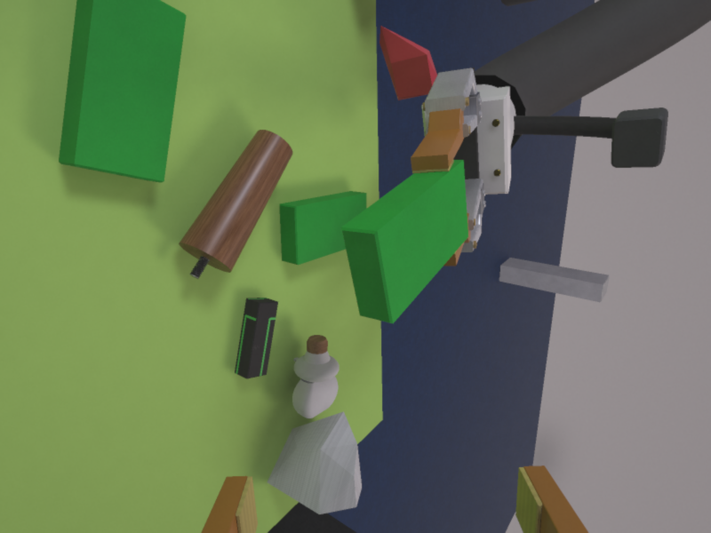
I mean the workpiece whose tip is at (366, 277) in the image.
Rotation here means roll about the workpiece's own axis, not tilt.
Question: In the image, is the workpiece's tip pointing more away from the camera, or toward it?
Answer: Toward

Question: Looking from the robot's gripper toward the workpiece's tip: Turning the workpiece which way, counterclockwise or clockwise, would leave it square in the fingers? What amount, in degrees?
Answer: 0°

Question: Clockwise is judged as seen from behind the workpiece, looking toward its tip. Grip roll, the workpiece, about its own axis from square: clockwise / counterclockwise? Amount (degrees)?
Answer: 0°
